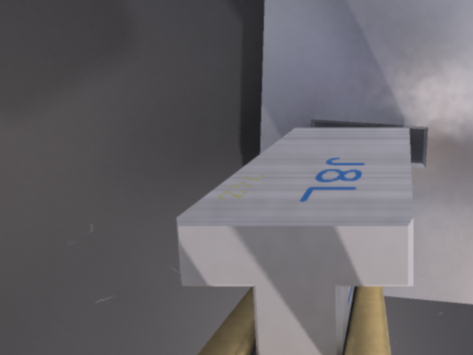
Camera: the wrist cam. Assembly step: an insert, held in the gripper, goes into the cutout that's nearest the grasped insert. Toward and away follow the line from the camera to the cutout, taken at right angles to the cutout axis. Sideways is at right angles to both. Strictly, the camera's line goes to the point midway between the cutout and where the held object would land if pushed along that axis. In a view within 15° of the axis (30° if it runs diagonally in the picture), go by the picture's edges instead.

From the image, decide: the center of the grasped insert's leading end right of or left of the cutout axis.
Left

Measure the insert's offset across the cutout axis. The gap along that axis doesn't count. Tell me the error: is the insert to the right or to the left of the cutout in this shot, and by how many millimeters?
To the left, 3.3 millimeters

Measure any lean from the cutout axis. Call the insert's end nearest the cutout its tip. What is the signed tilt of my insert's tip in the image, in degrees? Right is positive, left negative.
-4°

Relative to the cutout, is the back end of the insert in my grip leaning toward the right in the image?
Yes

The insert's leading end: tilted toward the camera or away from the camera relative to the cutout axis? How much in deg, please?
1° toward

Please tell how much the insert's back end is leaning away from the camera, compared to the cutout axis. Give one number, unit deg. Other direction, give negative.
1

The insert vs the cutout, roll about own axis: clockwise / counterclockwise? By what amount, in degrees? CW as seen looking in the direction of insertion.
3° counterclockwise
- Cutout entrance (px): [366, 181]
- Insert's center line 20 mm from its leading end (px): [339, 219]
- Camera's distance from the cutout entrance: 10.0 cm
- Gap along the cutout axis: 1.2 mm
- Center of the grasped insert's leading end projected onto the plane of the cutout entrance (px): [354, 180]
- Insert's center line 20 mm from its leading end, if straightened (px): [334, 215]
